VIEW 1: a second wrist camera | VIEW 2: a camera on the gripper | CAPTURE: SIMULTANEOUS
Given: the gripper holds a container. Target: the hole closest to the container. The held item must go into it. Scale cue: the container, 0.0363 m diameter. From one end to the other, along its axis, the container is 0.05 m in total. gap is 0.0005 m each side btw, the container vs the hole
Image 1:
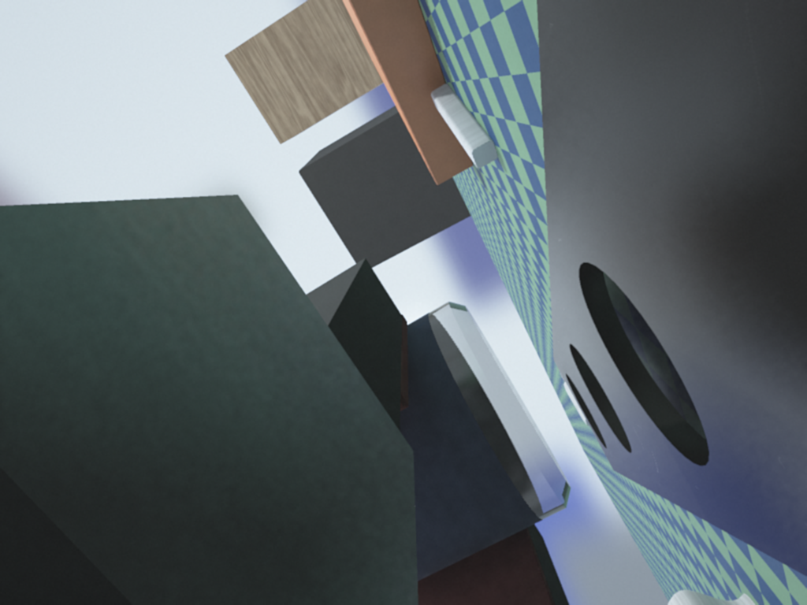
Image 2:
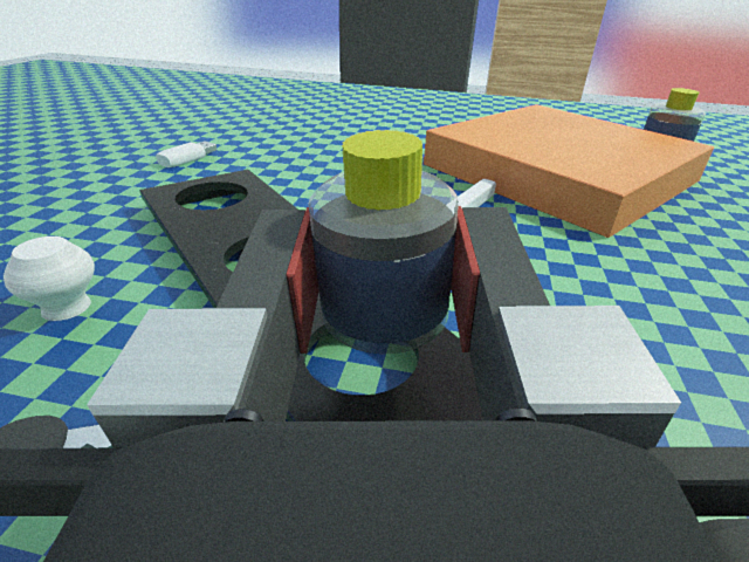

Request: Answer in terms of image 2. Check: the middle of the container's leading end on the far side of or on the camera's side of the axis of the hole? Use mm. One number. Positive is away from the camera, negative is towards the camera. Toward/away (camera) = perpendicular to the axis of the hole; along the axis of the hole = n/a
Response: -5.9
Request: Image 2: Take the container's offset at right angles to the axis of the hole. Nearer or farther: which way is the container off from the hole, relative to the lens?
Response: Nearer
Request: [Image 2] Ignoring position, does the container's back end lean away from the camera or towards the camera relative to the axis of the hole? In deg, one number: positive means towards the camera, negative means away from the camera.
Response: +3
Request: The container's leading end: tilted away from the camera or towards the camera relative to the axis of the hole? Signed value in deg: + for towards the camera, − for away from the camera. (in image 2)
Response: -3
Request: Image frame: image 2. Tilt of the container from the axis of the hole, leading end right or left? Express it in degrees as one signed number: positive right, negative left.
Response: +3
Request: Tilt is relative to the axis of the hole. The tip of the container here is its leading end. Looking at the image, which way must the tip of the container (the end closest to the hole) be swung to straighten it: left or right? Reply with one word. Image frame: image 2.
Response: left
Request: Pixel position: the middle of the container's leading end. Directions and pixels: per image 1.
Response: (515, 390)
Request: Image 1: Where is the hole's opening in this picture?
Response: (633, 358)
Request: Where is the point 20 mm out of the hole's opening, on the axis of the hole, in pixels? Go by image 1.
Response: (526, 406)
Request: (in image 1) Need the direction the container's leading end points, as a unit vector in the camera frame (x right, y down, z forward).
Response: [0.85, -0.50, -0.13]
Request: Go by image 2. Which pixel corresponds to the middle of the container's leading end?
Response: (385, 313)
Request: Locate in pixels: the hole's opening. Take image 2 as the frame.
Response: (361, 350)
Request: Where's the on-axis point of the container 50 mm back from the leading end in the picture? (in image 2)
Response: (382, 145)
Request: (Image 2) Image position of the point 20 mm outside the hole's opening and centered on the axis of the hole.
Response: (362, 301)
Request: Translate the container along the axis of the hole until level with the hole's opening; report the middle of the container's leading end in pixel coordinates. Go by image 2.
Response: (382, 364)
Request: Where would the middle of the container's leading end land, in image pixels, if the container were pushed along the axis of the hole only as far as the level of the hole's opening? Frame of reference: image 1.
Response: (635, 337)
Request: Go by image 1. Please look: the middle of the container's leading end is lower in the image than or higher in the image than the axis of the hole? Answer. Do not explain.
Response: higher
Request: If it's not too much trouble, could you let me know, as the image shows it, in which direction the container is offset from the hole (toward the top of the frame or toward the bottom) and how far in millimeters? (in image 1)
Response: Toward the top of the frame, 3.0 mm
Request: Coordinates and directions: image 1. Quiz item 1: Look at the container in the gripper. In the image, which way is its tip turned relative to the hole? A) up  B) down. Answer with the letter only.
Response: A
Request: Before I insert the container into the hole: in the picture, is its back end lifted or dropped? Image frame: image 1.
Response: Dropped
